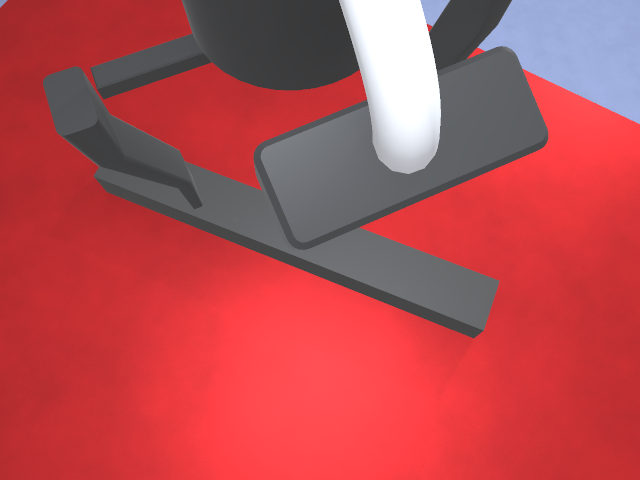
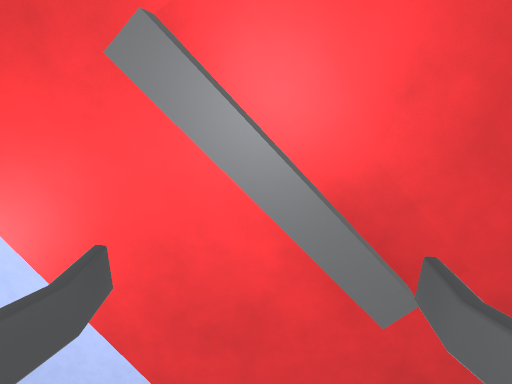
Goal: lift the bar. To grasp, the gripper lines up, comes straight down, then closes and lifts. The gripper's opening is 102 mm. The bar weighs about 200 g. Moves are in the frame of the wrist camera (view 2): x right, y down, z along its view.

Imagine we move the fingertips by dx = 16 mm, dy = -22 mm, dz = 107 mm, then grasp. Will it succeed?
No.

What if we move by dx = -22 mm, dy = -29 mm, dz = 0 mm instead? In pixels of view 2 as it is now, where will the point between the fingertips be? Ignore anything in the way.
(196, 186)

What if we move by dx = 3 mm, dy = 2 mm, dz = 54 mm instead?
(266, 251)

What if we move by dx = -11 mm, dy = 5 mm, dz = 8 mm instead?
(230, 282)

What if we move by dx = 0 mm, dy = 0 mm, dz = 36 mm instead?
(260, 252)

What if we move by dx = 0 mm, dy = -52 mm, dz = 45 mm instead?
(260, 137)

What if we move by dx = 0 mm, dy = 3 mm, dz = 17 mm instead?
(261, 270)

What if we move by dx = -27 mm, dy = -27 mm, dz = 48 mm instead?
(204, 192)
